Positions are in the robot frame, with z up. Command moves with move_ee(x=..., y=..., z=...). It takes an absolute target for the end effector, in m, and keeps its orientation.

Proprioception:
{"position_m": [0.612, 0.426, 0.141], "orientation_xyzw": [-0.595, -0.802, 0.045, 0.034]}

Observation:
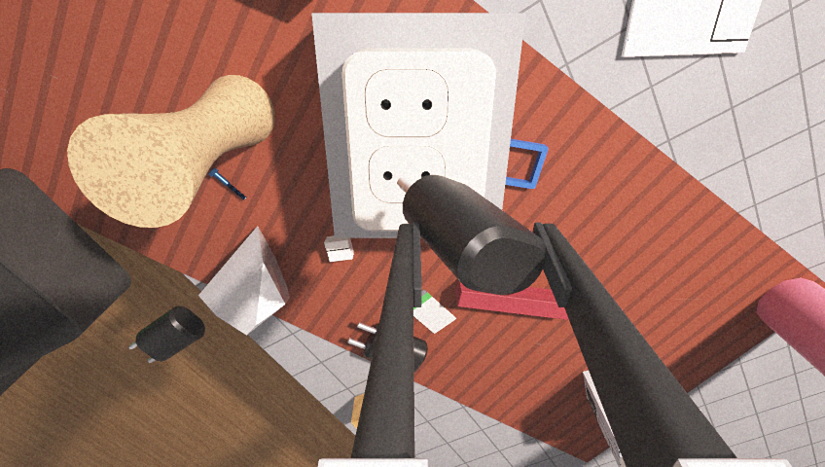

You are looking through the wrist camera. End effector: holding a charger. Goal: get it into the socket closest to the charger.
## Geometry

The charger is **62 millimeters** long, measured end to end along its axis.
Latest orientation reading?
[-0.595, -0.802, 0.045, 0.034]

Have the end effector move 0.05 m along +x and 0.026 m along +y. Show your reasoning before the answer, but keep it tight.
Now at [0.612, 0.426, 0.141]
Move by [0.050, 0.026, 0.000]
x: 0.612 + 0.050 = 0.662
y: 0.426 + 0.026 = 0.452
z: 0.141 + 0.000 = 0.141
Answer: move_ee(x=0.662, y=0.452, z=0.141)
